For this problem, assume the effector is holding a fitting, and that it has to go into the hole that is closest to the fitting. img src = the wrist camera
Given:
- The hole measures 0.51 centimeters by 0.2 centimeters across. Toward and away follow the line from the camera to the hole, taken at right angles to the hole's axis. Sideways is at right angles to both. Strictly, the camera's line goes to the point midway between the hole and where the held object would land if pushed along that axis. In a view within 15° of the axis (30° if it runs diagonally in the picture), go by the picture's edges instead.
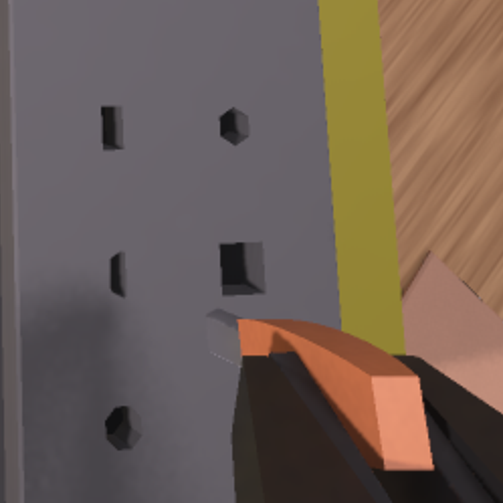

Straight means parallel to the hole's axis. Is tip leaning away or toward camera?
away
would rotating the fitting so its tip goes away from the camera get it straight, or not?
no
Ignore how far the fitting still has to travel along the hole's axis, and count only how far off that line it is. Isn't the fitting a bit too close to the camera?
No
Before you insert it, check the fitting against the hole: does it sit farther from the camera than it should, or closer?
Farther
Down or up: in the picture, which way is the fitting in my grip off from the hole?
down
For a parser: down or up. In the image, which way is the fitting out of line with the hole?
down
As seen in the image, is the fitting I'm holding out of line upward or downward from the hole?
downward
